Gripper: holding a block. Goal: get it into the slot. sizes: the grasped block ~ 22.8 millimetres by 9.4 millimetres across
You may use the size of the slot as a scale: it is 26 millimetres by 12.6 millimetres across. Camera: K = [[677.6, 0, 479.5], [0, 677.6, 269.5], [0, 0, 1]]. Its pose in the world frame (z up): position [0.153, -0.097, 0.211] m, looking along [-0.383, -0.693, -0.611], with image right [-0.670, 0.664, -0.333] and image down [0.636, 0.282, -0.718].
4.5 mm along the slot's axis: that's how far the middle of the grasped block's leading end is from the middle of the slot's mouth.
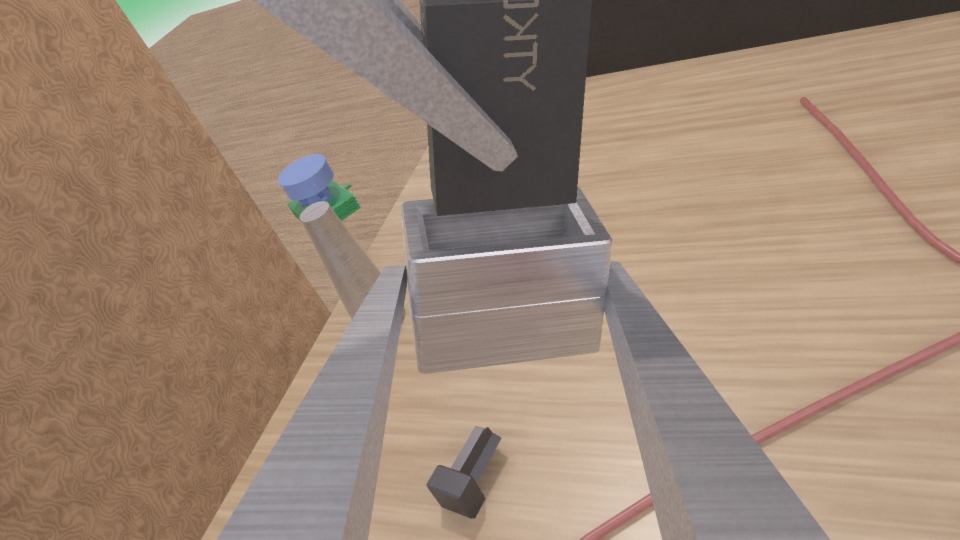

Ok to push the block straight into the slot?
Yes. It's lined up and straight, so push it straight in.

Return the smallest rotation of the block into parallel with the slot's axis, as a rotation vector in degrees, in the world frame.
[0, 0, 0]

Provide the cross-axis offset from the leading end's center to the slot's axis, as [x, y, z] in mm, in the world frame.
[0.0, 0.0, 0.0]

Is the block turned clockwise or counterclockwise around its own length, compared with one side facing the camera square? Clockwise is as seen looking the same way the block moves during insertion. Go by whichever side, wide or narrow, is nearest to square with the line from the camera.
counterclockwise
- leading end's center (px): (502, 196)
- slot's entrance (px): (501, 219)
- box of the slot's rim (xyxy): [422, 195, 586, 246]
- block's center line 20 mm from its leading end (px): (502, 77)
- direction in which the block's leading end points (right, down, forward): [0.01, 0.82, 0.57]
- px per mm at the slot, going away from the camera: 3.0
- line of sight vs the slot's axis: 59.7 degrees
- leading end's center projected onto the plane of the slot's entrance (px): (501, 219)
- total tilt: 0.0 degrees
